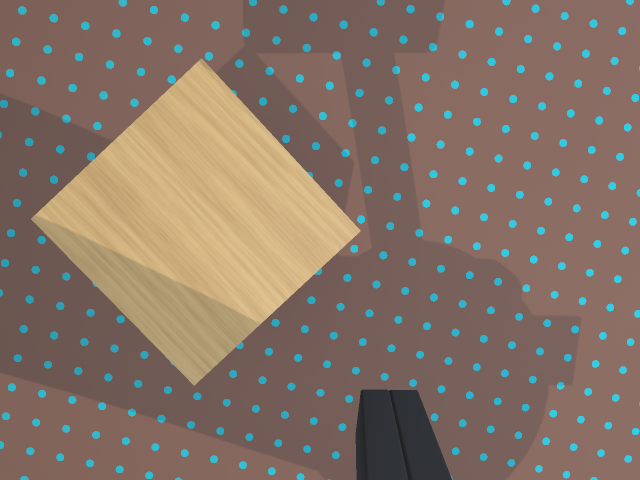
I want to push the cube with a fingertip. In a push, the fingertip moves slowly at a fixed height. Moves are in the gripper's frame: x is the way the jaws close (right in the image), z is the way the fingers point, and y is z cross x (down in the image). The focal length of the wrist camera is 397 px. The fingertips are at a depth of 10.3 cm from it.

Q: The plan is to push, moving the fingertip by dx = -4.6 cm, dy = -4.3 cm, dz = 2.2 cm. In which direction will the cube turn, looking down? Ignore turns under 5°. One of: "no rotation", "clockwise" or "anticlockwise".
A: no rotation

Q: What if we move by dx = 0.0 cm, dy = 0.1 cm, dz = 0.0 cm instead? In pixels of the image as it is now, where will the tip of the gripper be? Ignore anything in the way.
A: (384, 412)

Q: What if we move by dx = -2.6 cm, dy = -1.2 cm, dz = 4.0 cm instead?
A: (292, 279)
